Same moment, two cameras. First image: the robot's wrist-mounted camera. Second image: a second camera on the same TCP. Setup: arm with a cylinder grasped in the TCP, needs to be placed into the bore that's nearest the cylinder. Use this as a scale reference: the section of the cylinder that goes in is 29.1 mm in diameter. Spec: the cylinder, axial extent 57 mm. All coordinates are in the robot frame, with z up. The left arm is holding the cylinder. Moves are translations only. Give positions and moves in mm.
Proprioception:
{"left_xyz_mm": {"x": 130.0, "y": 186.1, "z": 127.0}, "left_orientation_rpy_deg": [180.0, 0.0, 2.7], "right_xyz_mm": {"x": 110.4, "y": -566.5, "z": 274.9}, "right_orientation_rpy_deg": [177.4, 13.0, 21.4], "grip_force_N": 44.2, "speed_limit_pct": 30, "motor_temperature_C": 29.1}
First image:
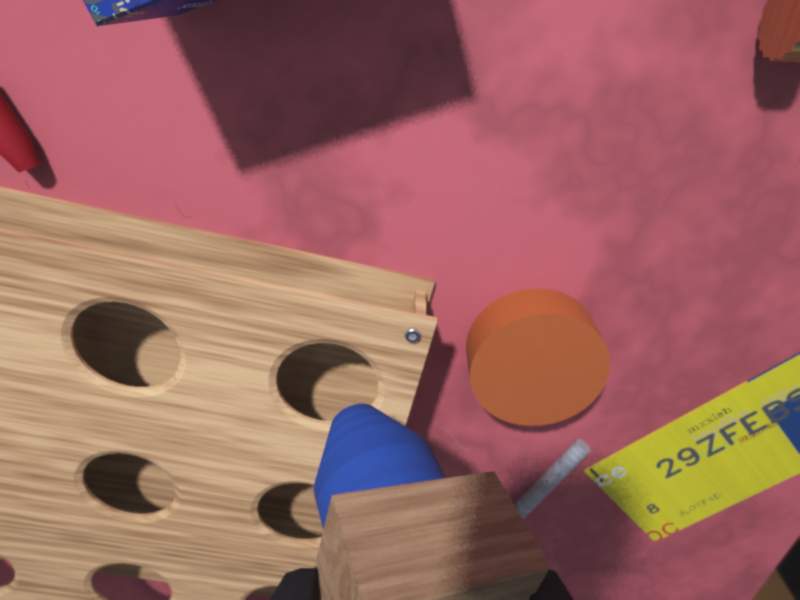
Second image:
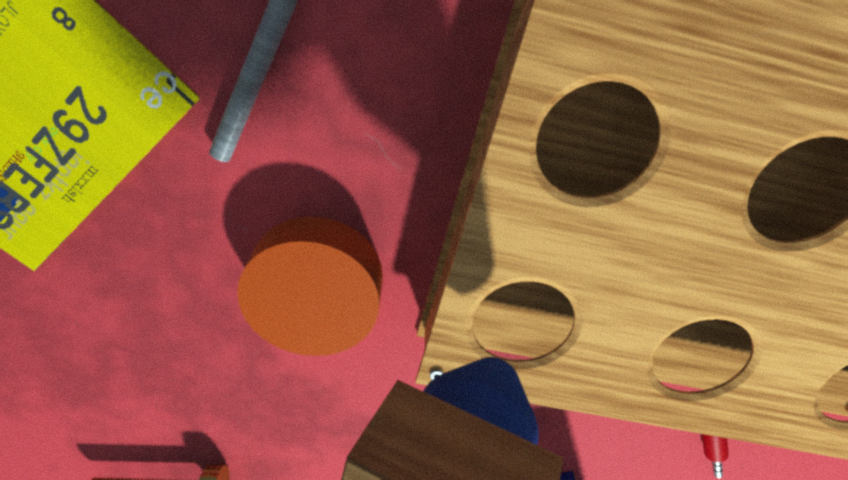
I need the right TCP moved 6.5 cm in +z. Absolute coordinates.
{"x": 110.4, "y": -566.5, "z": 339.9}
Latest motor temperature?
29.1 C
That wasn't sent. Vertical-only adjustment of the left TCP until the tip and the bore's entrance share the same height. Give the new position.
{"x": 130.0, "y": 186.1, "z": 109.3}
